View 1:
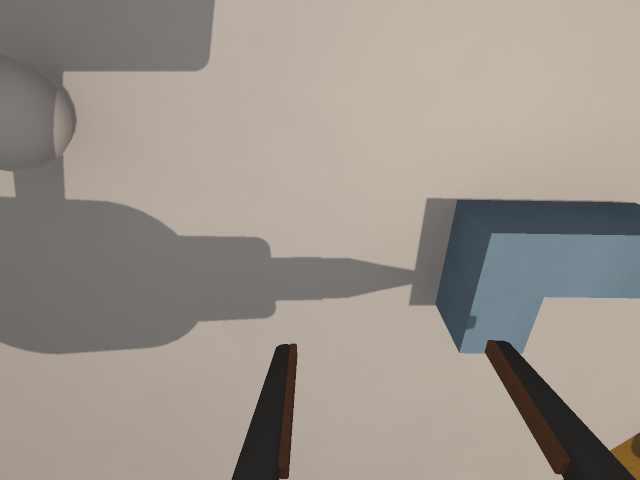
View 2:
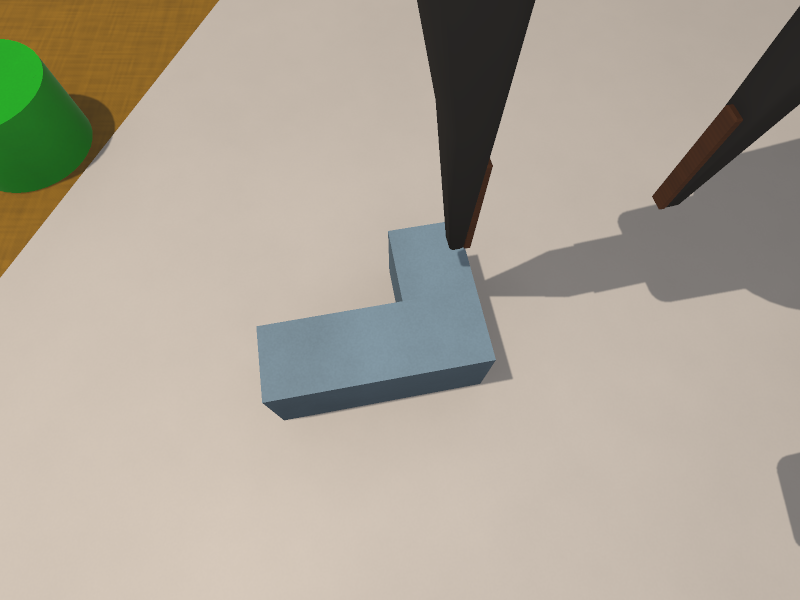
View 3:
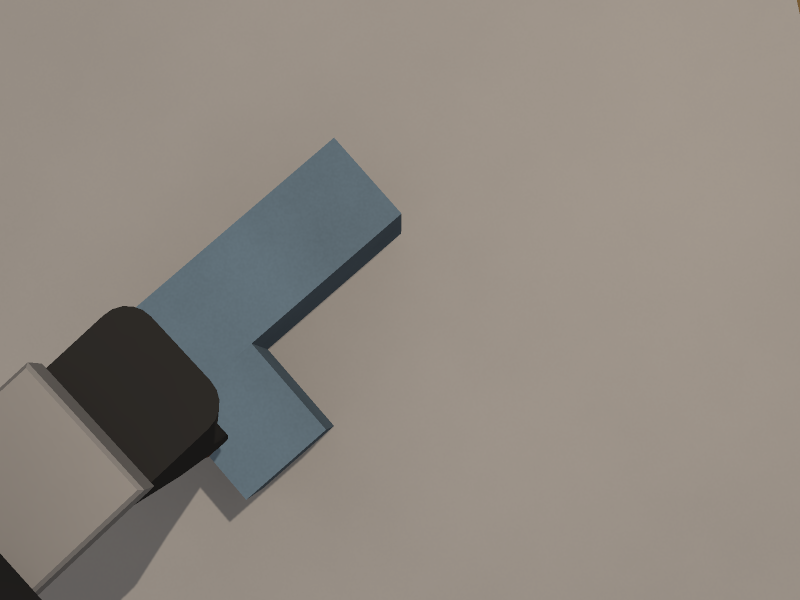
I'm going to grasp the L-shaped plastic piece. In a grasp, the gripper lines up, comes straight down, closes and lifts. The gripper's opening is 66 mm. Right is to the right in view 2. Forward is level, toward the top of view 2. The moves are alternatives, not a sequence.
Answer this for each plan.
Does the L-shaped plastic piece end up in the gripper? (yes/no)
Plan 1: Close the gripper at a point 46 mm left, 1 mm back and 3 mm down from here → no
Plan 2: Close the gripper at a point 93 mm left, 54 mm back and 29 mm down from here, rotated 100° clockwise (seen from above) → yes
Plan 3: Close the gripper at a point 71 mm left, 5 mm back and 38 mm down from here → no
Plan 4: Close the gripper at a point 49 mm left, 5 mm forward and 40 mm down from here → yes
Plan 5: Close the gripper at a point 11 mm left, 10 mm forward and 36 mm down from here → no
